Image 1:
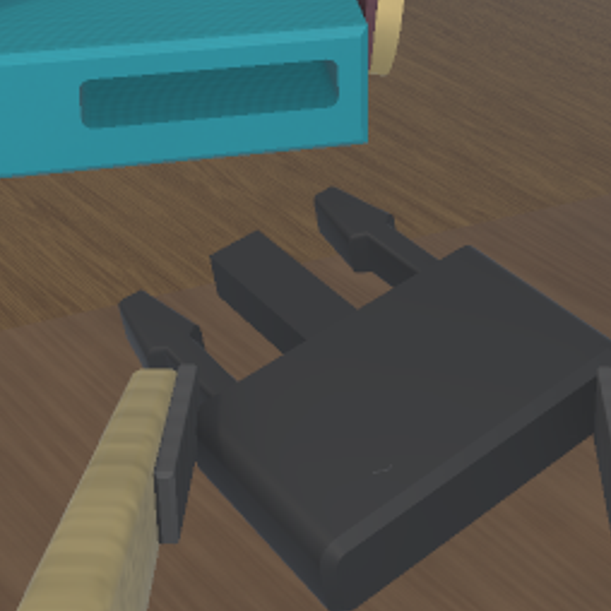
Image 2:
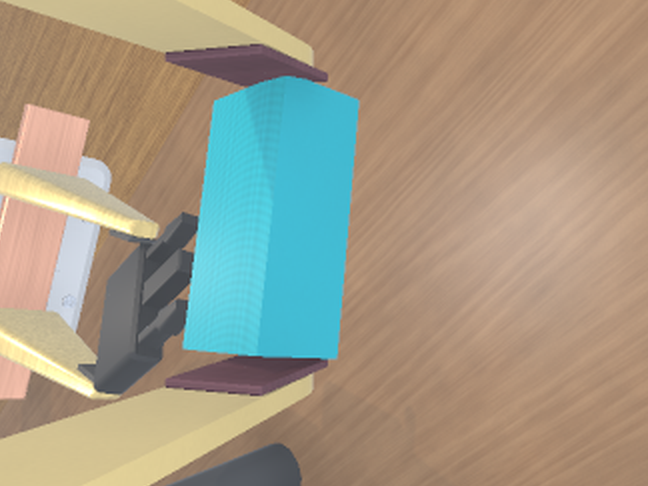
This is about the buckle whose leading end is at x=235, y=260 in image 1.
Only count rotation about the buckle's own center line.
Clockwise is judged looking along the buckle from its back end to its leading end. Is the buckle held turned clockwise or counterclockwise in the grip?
counterclockwise
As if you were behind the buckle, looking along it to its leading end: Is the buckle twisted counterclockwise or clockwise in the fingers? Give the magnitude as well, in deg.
9° counterclockwise
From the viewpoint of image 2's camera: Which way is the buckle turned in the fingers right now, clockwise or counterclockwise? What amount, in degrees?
9° clockwise
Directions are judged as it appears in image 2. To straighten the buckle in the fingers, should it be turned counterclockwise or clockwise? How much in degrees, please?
9° counterclockwise
